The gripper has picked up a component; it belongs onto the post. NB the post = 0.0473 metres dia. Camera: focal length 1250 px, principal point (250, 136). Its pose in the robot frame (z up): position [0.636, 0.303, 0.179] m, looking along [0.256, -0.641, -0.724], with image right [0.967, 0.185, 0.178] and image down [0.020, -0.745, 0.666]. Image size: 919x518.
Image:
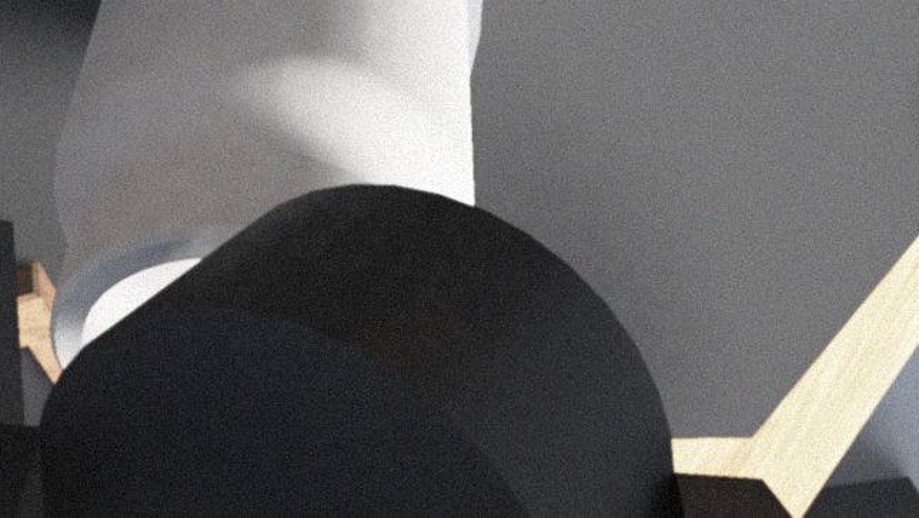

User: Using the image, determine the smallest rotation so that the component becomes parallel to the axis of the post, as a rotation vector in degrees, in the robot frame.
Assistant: [14, 29, 6]
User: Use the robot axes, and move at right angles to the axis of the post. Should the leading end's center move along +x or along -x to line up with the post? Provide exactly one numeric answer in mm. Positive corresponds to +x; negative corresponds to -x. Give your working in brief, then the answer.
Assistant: Move right ≈ -19.5 mm, along [0.95, 0.17, 0.28]
Move farther from the camera ≈ 13.9 mm, along [0.19, -0.98, -0.02]
x: -19.5 × 0.95 + 13.9 × 0.19 = -15.9 mm
Final answer: -15.9
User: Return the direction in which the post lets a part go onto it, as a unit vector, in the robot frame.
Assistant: [0.27, 0.07, -0.96]
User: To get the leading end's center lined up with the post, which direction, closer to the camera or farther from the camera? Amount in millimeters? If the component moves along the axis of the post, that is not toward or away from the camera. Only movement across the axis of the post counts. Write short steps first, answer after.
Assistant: Leading end at (412, 422), post at (240, 363)
Gap along the axis ≈ 15.5 mm
Pushed straight on, it lands at (413, 304)
Its miss has a component of 73.1 px closer to the camera
Scale that way ≈ 5.27 px/mm
Offset = 73.1 / 5.27 = 13.9 mm
Final answer: 13.9 mm farther
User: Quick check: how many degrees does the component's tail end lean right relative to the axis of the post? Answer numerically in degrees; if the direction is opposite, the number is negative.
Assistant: -25
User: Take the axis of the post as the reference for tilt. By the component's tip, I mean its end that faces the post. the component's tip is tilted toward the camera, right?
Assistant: no
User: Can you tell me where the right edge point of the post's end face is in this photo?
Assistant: (428, 379)
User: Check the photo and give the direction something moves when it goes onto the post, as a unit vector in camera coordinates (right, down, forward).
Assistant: [0.10, -0.69, 0.72]
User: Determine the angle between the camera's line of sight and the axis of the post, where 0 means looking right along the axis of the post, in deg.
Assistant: 54
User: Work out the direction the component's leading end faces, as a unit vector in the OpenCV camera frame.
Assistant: [0.51, -0.32, 0.80]
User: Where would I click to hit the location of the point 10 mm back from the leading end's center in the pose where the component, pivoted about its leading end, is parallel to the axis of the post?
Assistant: (411, 510)
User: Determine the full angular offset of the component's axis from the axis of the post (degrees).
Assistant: 32
